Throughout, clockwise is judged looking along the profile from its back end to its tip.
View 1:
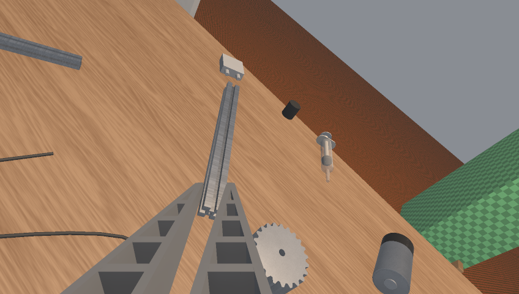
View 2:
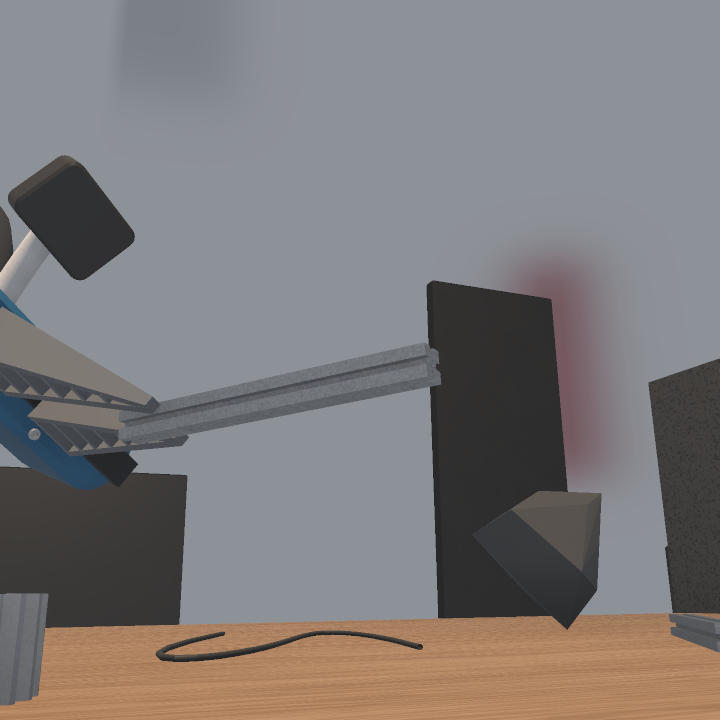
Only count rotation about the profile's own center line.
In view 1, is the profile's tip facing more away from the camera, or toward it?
Away

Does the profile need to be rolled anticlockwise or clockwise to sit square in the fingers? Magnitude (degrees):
30° anticlockwise

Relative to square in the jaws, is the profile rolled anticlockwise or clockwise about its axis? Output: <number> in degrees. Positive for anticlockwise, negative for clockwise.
-30
